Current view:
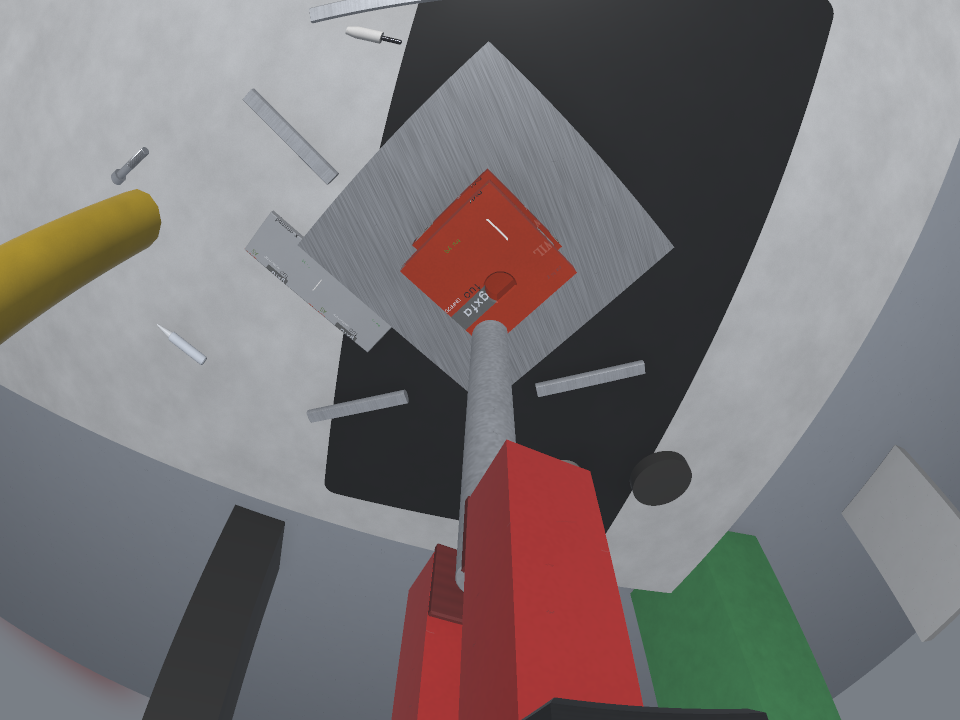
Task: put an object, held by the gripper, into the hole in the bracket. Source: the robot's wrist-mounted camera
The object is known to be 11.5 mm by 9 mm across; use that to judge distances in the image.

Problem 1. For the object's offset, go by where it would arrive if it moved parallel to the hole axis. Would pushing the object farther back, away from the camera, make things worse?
Yes

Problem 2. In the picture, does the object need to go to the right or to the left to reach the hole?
It needs to go to the right.

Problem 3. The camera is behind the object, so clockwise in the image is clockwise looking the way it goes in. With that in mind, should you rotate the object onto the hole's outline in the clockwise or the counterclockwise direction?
Rotate it in the clockwise direction.

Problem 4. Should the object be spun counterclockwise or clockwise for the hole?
Clockwise
